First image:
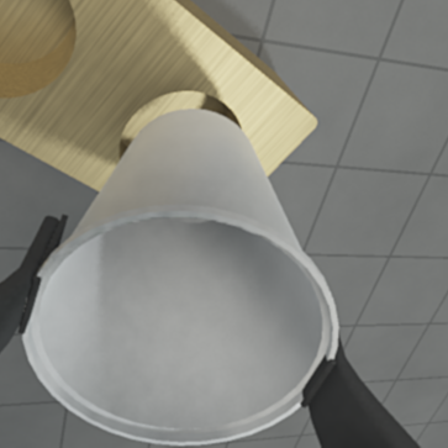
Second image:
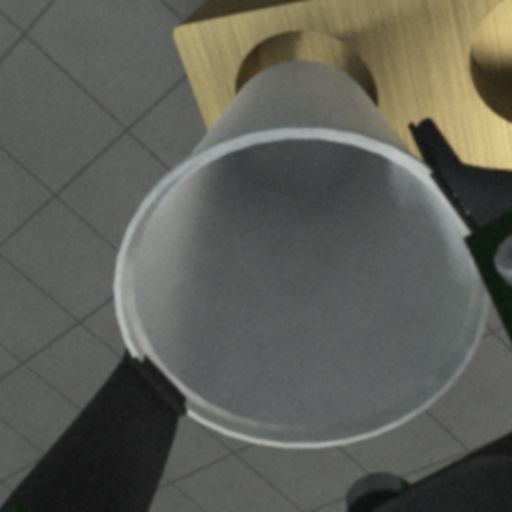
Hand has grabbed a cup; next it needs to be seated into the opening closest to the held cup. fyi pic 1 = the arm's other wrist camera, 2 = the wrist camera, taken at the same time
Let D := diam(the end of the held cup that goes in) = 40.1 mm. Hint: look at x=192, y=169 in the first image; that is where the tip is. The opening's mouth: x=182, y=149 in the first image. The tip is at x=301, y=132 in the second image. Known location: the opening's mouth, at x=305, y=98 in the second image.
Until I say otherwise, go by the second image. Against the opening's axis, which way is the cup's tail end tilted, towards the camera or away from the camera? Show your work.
Tip at x=301, y=132
50 mm back along its center line: x=302, y=234
If it were straight, that would be at x=251, y=261
The difference has a component of 39.3 px towards the camera
At about 3.96 px/mm, that's 39.3 / 3.96 = 9.9 mm
Its tail end leans asin(9.9 / 50) = 11° that way, so its tip points away from the camera
Final answer: towards
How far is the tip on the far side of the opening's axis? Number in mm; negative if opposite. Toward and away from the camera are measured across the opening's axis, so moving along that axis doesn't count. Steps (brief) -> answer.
The second image: tip at x=301, y=132, opening at x=305, y=98
The first image: tip at x=192, y=169, opening at x=182, y=149
Let g be the gap along the axis, d the offset away from the second image's camera, and s the offset to the right in the second image
s ≈ 2.7 mm
In the second image it looks 8.7 mm out along the axis: 0.49 g + 0.87 d - 0.01 s = 8.7
In the first image it looks 0.6 mm across the axis (right is positive): 1.0 d + 0.03 s = 0.6
Solving: g = 16.9 mm, d = 0.5 mm
Final answer: 0.5
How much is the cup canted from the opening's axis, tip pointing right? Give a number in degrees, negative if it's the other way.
-8
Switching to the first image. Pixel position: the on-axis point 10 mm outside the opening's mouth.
x=188, y=165
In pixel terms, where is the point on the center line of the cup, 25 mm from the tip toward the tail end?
x=189, y=213
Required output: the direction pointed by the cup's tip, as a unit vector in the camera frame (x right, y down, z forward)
[0.00, -0.44, 0.90]
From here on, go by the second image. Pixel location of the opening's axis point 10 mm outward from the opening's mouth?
x=298, y=114
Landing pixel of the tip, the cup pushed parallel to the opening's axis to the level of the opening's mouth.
x=313, y=103
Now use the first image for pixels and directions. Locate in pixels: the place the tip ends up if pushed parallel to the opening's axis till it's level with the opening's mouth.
x=182, y=142
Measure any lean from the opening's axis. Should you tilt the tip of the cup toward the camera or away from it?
toward
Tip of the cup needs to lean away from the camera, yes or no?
No
